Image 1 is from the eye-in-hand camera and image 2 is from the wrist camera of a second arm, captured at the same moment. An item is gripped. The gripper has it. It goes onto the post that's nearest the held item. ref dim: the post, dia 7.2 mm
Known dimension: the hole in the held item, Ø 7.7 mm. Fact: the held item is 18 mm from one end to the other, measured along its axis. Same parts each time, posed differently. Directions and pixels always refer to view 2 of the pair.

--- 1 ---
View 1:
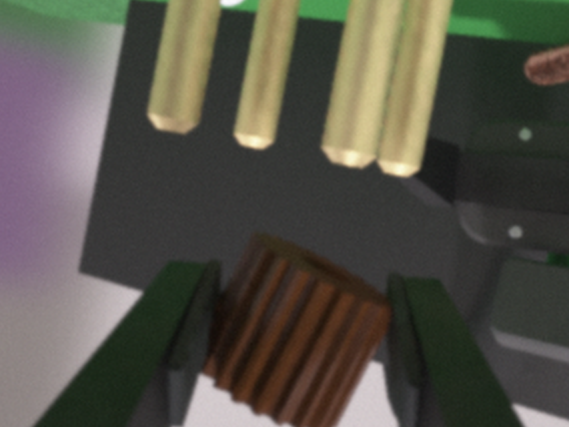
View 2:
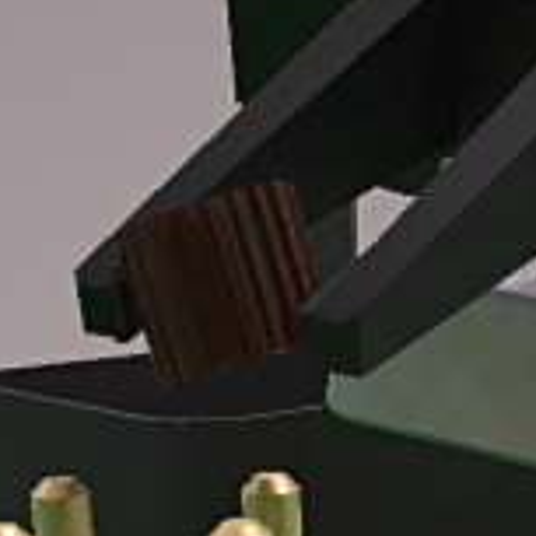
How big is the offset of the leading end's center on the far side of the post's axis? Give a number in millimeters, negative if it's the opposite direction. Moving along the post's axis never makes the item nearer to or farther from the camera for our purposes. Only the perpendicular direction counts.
-3.4

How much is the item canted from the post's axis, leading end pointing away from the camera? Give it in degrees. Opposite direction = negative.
-7
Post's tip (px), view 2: (270, 475)
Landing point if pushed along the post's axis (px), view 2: (255, 481)

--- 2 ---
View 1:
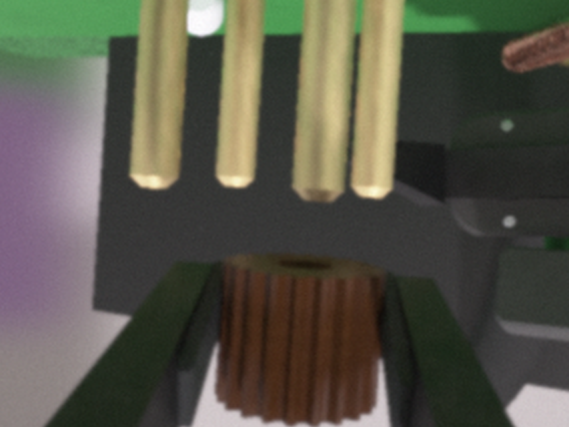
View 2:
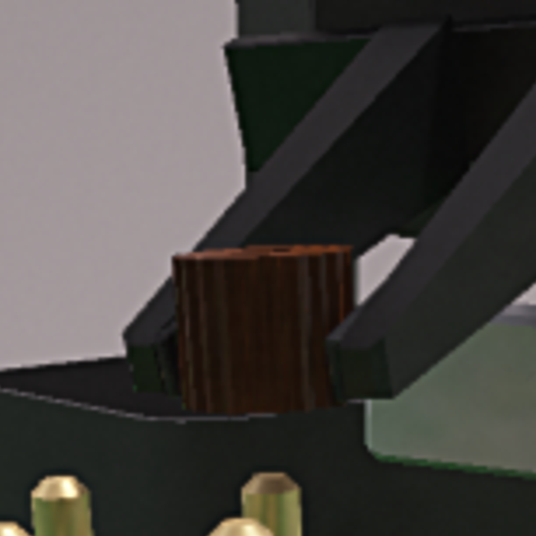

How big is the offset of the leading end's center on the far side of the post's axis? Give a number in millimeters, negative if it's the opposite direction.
3.6

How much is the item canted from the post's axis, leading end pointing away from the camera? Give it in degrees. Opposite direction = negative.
0
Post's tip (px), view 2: (270, 475)
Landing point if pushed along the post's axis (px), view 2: (273, 470)
